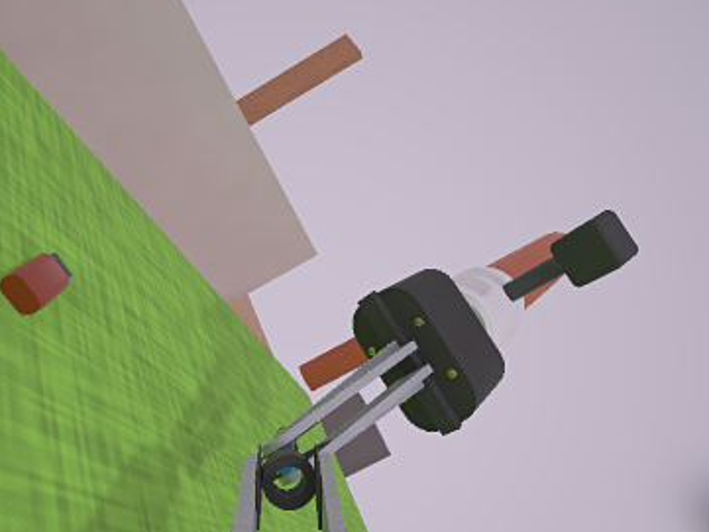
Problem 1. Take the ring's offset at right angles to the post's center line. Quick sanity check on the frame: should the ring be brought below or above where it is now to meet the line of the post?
Above
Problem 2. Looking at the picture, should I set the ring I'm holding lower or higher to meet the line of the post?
higher
